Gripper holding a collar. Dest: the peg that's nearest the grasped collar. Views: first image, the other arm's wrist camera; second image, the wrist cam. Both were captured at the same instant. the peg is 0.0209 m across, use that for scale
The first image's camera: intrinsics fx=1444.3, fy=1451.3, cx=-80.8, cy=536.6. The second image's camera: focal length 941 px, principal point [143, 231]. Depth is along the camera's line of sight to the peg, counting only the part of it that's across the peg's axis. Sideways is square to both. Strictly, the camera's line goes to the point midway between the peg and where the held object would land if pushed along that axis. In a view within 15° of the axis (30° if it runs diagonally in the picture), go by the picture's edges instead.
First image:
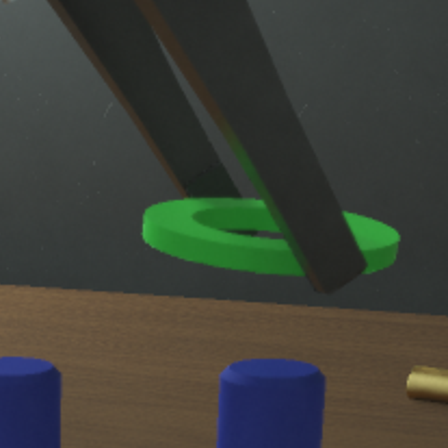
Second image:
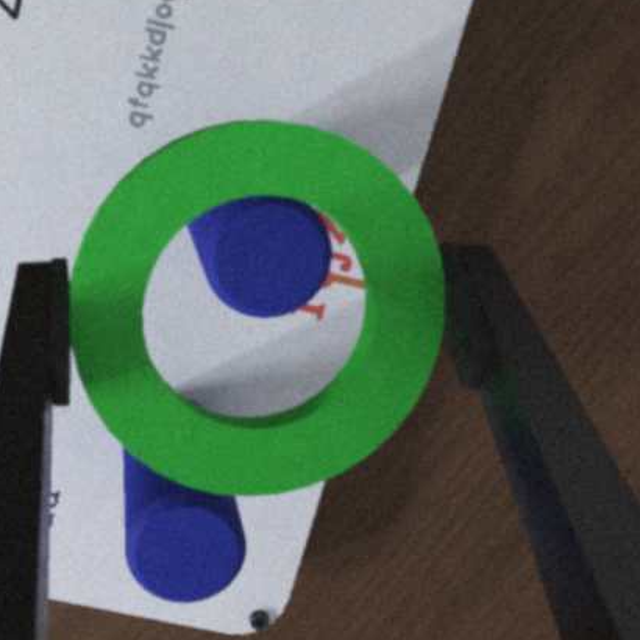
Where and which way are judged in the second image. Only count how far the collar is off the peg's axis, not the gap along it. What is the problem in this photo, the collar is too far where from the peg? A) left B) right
A
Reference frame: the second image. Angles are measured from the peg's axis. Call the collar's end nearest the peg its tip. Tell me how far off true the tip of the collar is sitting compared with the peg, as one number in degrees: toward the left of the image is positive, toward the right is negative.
6°
